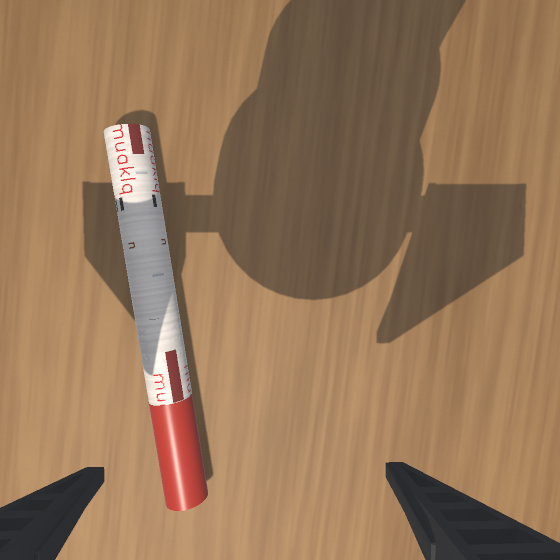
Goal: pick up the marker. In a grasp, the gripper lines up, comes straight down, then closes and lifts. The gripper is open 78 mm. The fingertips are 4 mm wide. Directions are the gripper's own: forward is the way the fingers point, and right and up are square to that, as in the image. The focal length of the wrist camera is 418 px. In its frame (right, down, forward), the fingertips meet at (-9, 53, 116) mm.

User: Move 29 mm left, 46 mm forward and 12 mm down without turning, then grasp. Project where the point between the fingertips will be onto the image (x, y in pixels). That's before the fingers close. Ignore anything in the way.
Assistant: (177, 442)

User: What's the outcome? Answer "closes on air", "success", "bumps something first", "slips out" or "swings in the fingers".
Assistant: success
